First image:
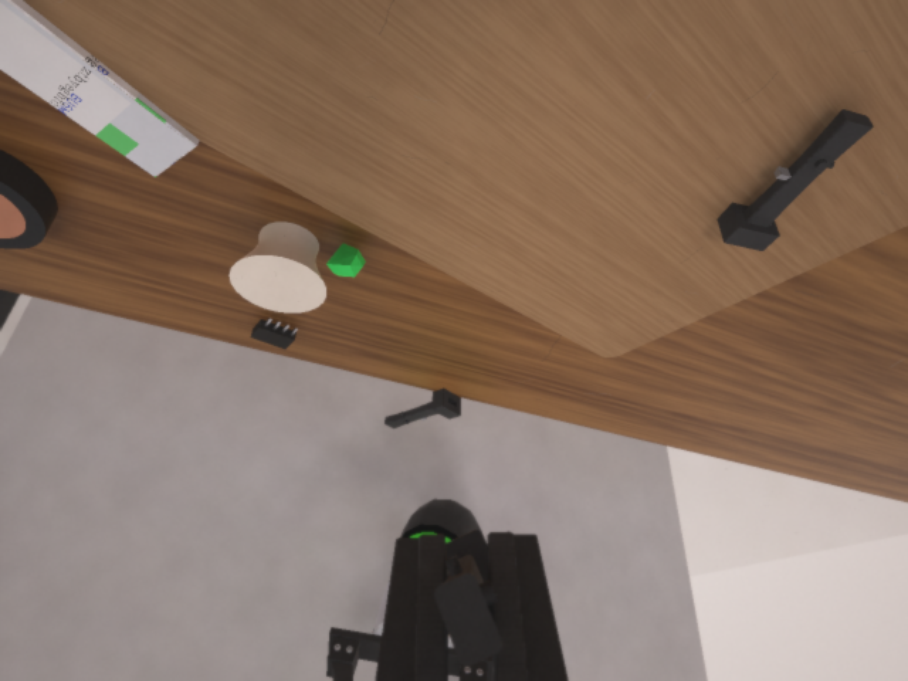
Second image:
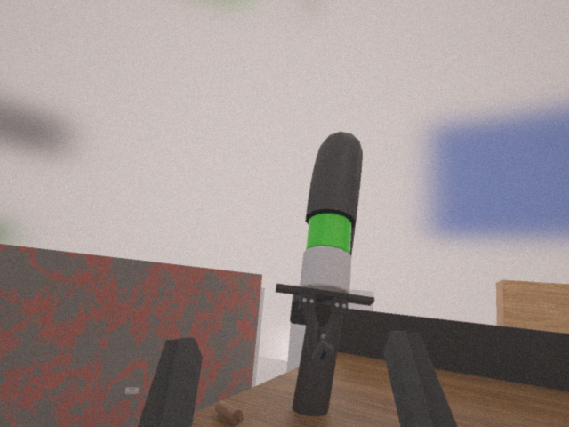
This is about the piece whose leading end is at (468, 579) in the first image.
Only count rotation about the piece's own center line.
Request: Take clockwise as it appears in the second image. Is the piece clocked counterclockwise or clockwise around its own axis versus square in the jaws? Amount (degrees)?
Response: 21.7° clockwise

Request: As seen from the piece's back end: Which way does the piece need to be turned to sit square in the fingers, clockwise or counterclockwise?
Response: clockwise
